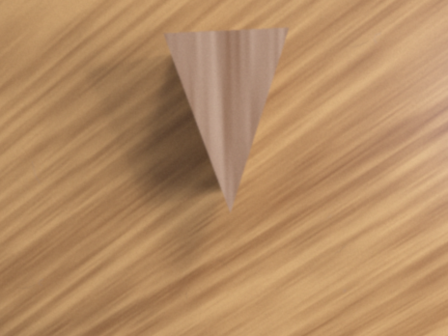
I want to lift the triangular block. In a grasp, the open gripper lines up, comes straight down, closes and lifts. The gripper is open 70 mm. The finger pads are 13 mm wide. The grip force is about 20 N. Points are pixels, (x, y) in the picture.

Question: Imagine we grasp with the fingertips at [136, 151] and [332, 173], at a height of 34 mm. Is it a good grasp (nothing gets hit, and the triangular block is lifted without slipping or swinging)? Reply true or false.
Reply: true
